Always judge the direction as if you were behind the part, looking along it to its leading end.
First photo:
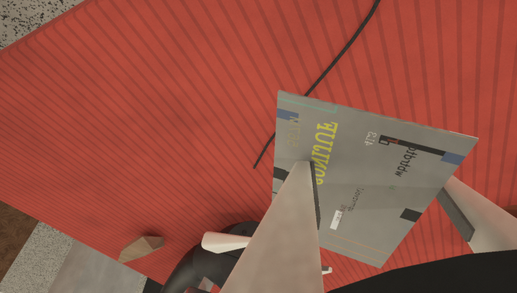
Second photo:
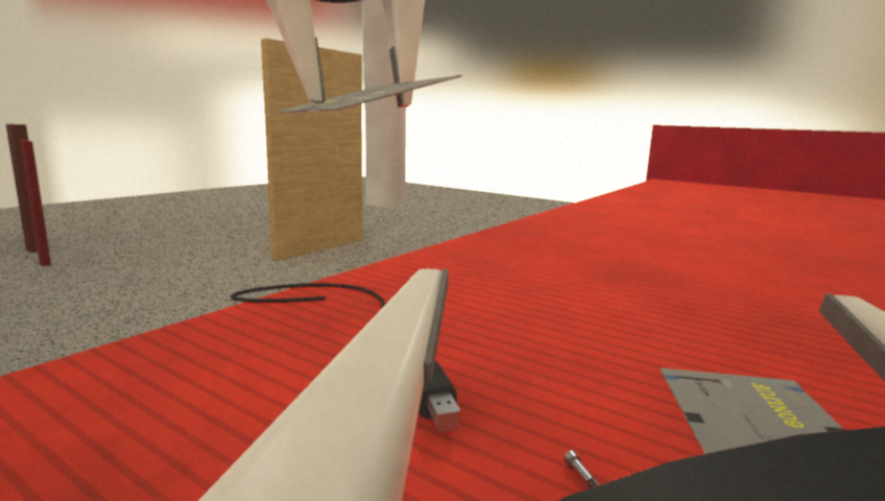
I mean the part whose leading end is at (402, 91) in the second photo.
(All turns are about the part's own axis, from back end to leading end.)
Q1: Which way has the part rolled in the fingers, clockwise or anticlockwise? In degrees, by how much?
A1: 16 deg clockwise
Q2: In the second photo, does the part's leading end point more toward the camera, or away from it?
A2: Toward
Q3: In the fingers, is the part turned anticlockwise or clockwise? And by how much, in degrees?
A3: 16 deg clockwise
